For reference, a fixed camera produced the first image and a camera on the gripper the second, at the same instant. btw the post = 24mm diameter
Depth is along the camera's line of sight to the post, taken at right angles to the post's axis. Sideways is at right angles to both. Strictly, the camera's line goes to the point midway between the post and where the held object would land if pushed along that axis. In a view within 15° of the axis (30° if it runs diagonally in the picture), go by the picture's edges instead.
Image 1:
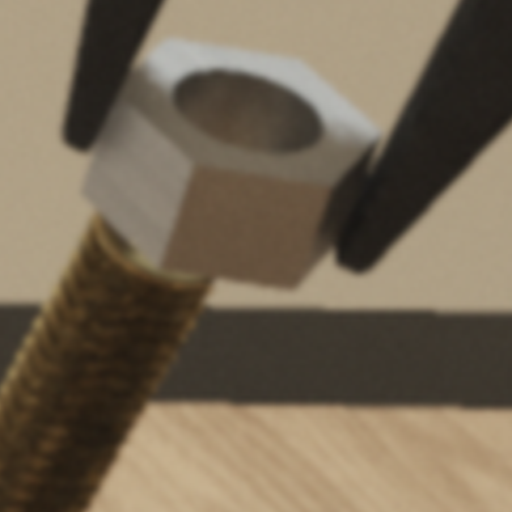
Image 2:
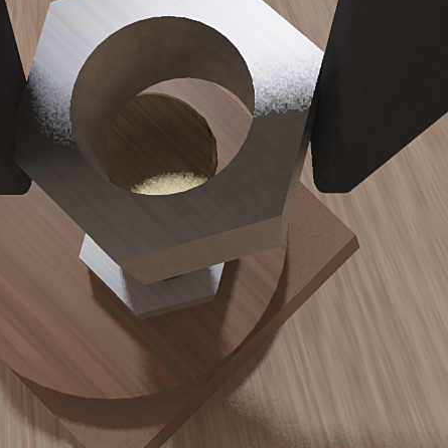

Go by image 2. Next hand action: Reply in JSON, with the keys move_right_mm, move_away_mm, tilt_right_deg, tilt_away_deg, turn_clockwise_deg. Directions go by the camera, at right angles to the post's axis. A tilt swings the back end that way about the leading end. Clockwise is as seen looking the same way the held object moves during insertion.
{"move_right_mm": -5.4, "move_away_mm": 2.4, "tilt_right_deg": 9, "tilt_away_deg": -2, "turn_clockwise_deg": 0}
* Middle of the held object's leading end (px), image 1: x=212, y=215
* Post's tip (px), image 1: x=161, y=236
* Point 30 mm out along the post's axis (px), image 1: x=238, y=94
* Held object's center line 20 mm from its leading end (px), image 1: x=247, y=112
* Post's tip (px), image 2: x=149, y=155
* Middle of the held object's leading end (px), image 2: x=181, y=152
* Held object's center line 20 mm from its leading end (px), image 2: x=161, y=105
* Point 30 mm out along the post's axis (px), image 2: x=142, y=88
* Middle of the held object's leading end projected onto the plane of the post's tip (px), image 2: x=181, y=167
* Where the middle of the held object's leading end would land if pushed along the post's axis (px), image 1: x=189, y=256
